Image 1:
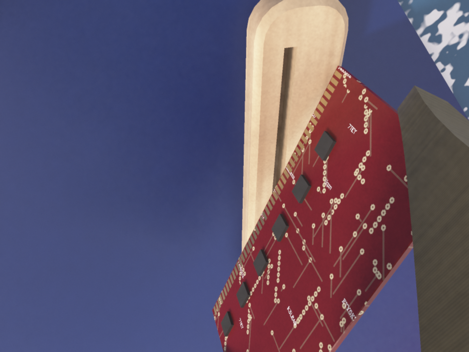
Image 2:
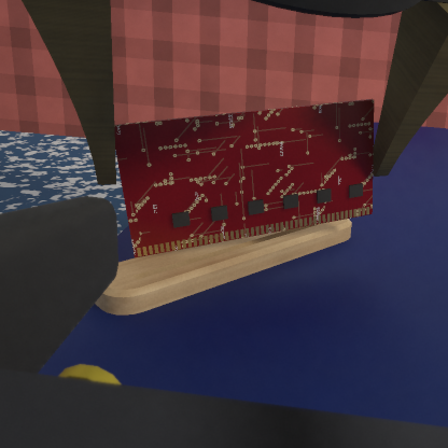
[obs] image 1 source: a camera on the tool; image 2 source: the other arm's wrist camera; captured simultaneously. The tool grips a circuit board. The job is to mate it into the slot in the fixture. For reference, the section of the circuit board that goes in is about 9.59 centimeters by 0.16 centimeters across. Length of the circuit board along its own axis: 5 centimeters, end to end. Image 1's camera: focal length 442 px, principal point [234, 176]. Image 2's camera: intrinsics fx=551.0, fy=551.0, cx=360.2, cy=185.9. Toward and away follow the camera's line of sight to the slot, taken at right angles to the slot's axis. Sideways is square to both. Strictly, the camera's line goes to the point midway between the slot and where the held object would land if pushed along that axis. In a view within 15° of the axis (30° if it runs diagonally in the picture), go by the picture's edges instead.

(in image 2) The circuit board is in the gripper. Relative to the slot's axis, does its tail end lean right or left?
Left
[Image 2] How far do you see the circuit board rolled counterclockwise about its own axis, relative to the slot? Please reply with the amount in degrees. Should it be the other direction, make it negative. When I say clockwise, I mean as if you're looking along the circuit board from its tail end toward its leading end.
-24
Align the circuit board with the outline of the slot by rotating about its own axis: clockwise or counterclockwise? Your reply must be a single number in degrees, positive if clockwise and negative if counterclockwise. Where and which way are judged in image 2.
-24
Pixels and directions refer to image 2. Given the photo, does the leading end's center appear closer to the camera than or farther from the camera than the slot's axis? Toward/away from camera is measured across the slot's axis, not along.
Closer
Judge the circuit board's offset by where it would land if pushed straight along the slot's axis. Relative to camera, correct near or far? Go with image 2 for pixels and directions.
Far
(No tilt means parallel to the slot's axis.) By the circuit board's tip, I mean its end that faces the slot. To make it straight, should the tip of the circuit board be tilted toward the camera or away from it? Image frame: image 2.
The tip should be tilted 4° toward the camera.
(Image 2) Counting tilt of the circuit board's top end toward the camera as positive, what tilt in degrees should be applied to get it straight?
-4°
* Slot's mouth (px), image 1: [277, 188]
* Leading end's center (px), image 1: [267, 206]
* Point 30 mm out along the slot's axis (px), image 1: [313, 262]
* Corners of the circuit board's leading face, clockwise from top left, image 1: [333, 73], [338, 75], [218, 305], [214, 305]
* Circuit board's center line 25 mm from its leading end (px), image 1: [296, 263]
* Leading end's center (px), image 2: [262, 233]
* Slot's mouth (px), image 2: [251, 242]
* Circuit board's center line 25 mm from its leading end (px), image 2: [258, 175]
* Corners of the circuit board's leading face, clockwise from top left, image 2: [141, 254], [365, 213], [367, 215], [141, 256]
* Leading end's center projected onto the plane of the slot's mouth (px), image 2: [262, 246]
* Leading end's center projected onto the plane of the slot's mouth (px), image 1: [261, 195]
